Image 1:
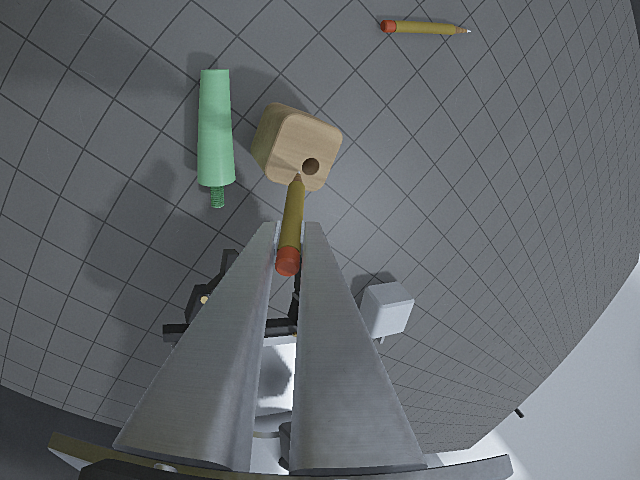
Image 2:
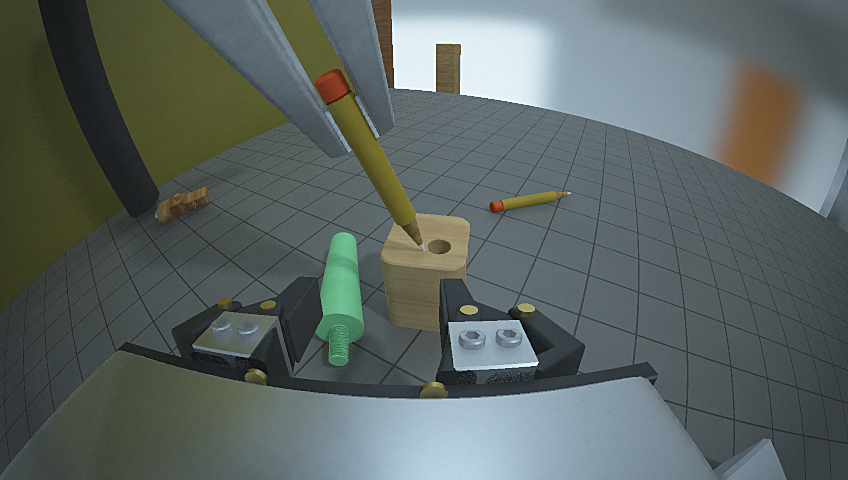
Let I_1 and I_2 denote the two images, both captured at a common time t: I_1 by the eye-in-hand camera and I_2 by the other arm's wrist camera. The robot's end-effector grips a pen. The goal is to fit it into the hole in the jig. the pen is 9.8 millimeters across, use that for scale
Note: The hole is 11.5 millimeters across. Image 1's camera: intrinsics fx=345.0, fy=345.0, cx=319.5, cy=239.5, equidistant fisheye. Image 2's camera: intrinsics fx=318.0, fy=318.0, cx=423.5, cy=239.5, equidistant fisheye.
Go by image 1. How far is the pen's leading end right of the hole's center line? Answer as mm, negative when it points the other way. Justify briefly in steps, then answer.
Leading end at [298, 171], hole at [310, 166]
Gap along the axis ≈ 0.3 mm
Pushed straight in, it lands at [298, 171]
Its miss has a component of 12.3 px left
Scale that way ≈ 1.54 px/mm
Offset = 12.3 / 1.54 = 8.0 mm
So: -8.0

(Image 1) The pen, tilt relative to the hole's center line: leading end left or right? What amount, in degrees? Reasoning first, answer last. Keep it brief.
Leading end at [298, 171]
50 mm back along its center line: [293, 213]
If it were straight, that would be at [329, 204]
The difference has a component of 34.7 px left
At about 1.93 px/mm, that's 34.7 / 1.93 = 18.0 mm
Its rear end leans asin(18.0 / 50) = 21° that way, so its leading end points right
So: 21 degrees right

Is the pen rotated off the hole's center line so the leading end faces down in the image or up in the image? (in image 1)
up

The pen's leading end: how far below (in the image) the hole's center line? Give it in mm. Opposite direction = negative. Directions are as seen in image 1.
1.9
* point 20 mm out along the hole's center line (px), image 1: [322, 177]
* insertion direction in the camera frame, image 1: [-0.36, -0.49, 0.79]
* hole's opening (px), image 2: [439, 246]
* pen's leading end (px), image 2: [424, 250]
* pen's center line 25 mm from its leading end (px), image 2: [403, 214]
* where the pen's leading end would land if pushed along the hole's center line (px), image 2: [424, 251]

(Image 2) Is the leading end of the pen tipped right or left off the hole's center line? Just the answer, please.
right

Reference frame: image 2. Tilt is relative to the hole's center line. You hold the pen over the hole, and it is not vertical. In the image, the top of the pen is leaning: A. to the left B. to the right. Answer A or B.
A
